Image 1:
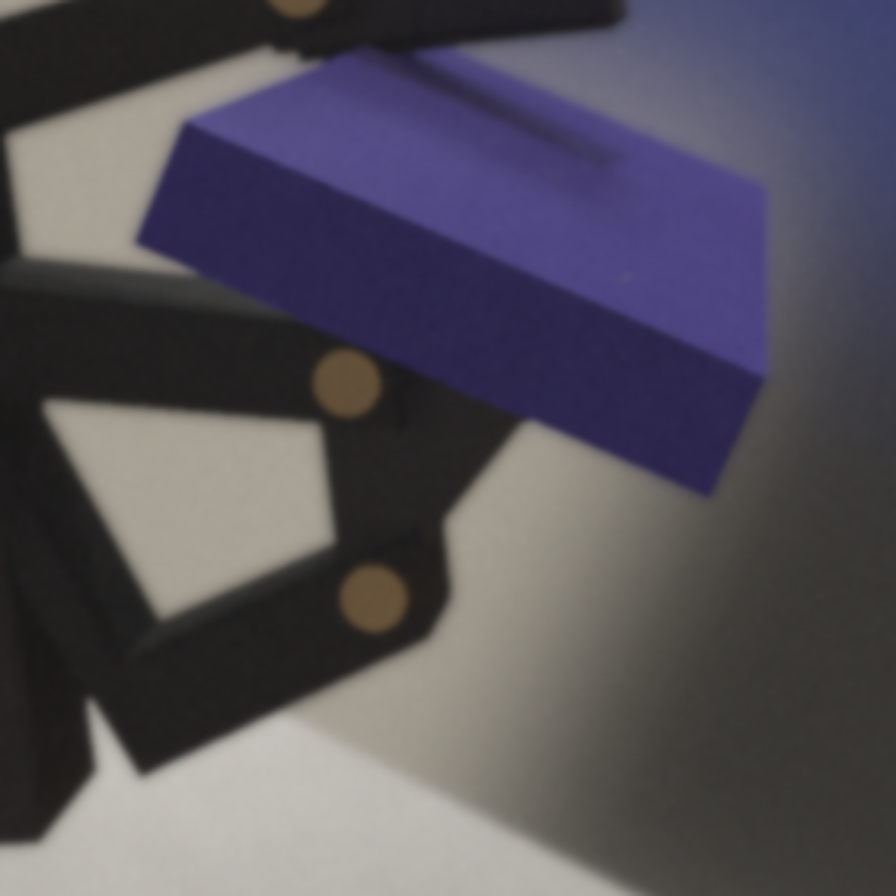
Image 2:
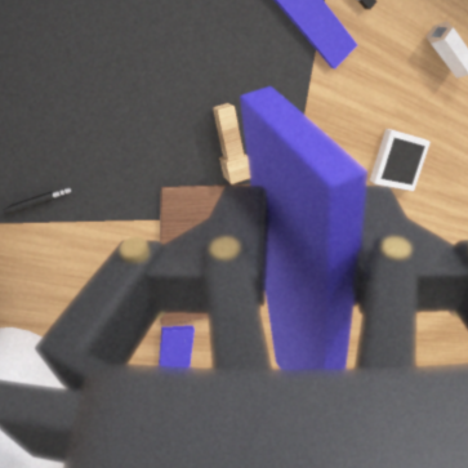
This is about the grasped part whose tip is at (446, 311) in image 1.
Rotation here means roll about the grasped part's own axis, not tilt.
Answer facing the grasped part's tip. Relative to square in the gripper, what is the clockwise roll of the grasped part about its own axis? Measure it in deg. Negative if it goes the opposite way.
+30
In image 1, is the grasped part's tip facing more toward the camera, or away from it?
Toward
